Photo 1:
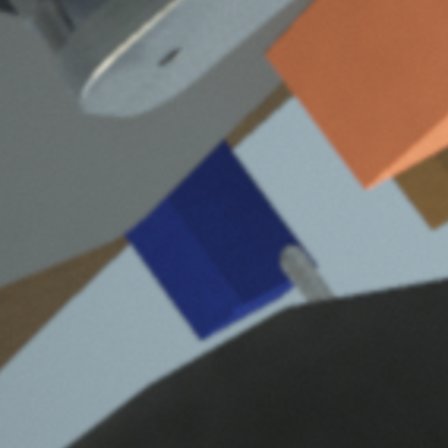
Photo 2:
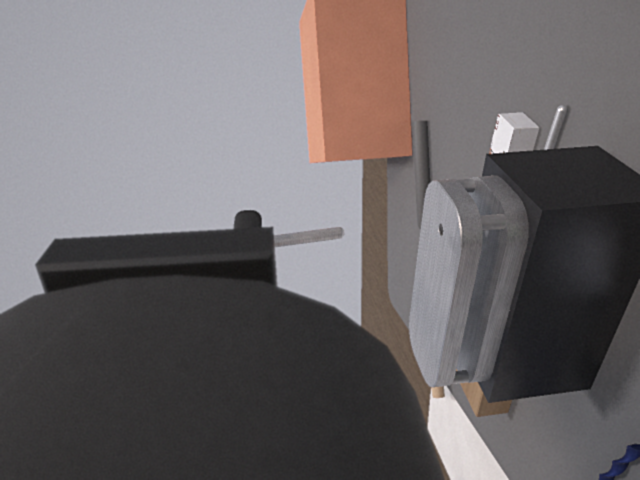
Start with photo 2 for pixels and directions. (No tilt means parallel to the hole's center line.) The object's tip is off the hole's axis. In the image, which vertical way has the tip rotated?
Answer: Up
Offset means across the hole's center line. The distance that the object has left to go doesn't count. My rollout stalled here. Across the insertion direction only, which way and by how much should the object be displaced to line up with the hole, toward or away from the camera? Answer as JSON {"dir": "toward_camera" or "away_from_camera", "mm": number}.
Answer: {"dir": "away_from_camera", "mm": 1.6}
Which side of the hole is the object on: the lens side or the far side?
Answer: the lens side
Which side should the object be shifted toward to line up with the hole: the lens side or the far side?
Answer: the far side
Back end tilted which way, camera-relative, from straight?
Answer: Toward the camera.
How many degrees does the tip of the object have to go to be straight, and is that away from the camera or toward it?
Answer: 5°, toward the camera
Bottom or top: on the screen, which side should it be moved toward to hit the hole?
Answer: bottom
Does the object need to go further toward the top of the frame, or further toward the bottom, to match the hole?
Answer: Further toward the bottom
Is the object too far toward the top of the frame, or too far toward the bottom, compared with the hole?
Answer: Too far toward the top
